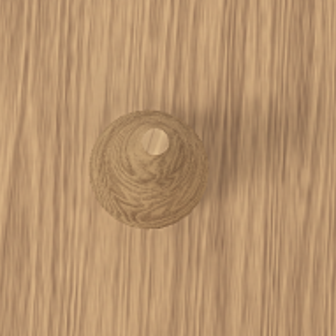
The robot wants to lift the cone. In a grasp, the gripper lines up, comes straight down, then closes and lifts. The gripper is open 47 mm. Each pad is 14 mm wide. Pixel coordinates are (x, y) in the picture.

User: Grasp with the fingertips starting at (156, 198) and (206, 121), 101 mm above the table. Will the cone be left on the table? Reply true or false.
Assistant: true
